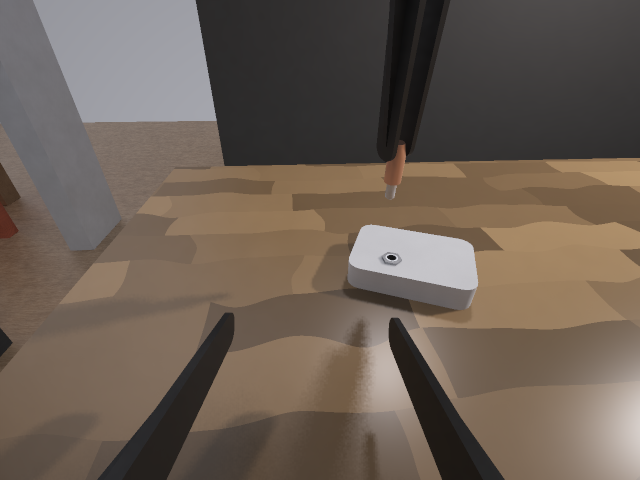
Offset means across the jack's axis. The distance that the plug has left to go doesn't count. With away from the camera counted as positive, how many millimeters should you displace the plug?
2 mm
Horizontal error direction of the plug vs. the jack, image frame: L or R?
L
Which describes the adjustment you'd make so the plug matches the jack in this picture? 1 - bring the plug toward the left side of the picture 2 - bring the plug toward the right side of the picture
2
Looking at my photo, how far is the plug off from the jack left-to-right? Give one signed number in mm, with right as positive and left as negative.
-7 mm
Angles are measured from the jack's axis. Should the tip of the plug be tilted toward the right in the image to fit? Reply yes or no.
yes
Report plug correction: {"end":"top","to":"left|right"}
{"end":"top","to":"left"}
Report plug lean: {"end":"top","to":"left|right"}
{"end":"top","to":"right"}
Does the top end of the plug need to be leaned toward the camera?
No
